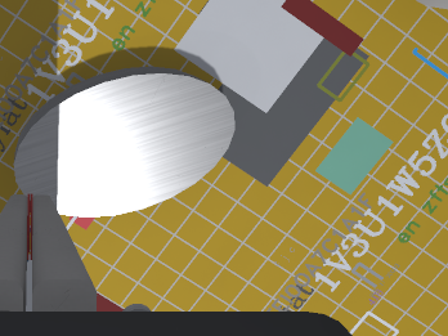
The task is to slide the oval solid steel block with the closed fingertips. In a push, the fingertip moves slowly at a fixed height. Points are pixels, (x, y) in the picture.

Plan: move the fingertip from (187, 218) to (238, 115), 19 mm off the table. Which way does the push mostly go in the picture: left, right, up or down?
up

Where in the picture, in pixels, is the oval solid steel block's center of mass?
(120, 140)

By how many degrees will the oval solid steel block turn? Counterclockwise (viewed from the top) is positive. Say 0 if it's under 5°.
10
